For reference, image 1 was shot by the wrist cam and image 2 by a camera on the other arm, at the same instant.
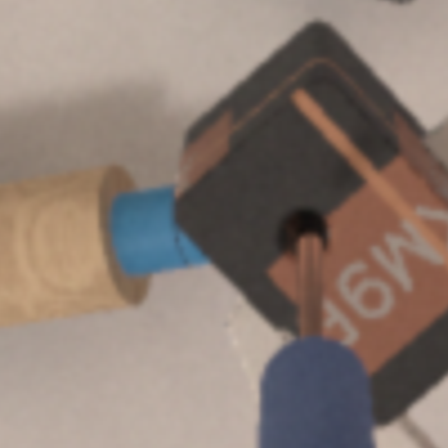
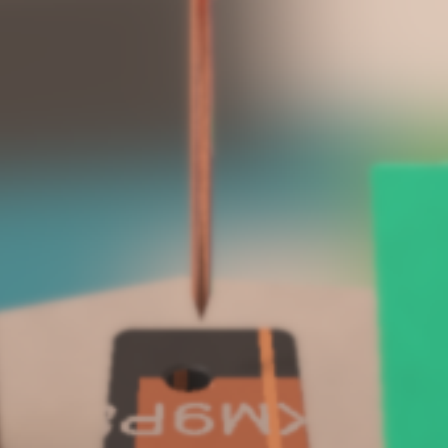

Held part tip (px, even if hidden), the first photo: (309, 236)
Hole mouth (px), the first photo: (305, 235)
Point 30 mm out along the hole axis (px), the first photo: (308, 340)
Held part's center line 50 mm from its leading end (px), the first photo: (316, 438)
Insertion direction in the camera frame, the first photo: [-0.05, -0.19, 0.98]
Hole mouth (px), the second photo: (188, 377)
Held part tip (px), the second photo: (201, 320)
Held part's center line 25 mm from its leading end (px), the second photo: (202, 76)
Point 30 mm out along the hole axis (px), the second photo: (188, 90)
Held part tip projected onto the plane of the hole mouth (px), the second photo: (200, 372)
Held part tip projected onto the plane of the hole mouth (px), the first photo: (308, 218)
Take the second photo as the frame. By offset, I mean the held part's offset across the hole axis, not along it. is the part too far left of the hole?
no
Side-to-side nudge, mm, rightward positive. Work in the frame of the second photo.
-1.2 mm
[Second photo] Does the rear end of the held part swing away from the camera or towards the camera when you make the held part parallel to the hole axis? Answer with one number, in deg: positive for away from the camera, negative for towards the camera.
0
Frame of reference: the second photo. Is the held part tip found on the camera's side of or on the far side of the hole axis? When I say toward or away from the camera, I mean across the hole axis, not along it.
Far side
